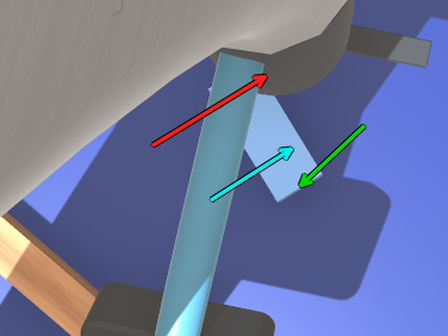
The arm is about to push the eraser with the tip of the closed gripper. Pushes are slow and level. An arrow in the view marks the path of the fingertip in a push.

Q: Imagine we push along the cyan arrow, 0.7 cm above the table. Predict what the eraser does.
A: It slides, and turns counterclockwise by about 45° (seen from above).
